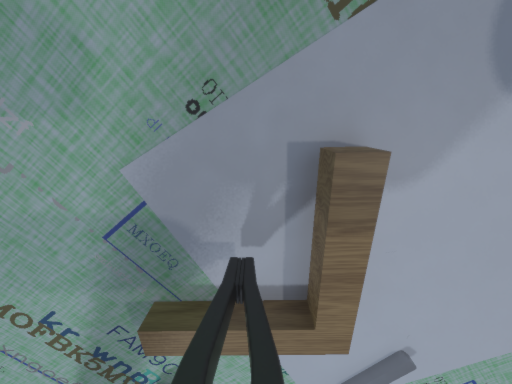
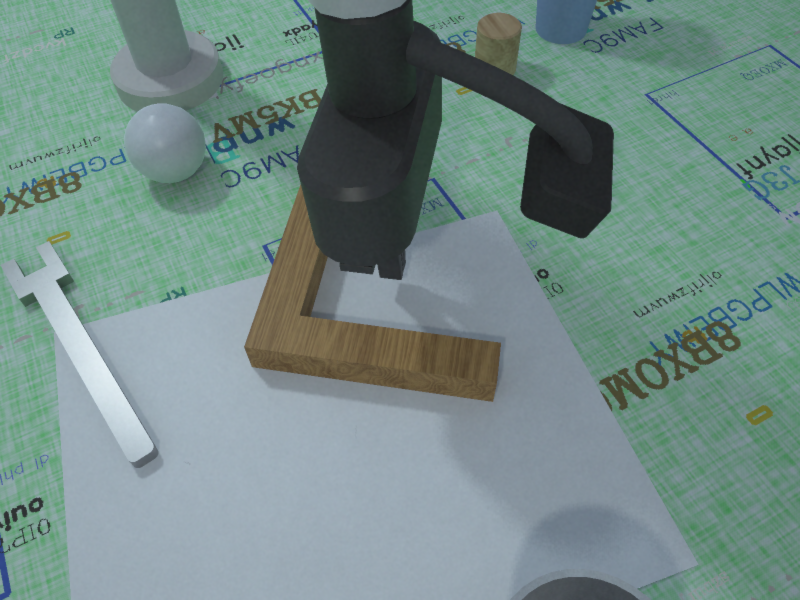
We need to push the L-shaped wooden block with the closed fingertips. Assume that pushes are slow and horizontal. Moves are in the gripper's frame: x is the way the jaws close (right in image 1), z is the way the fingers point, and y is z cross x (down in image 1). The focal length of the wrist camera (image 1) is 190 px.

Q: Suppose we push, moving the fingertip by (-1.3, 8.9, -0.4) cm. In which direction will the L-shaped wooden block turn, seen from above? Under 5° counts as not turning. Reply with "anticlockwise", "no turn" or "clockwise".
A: anticlockwise

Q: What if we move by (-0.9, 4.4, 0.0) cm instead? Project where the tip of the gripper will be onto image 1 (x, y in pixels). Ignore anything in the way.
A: (231, 311)

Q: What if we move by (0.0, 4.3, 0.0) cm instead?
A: (243, 311)

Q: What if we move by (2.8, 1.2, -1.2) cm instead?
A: (285, 294)
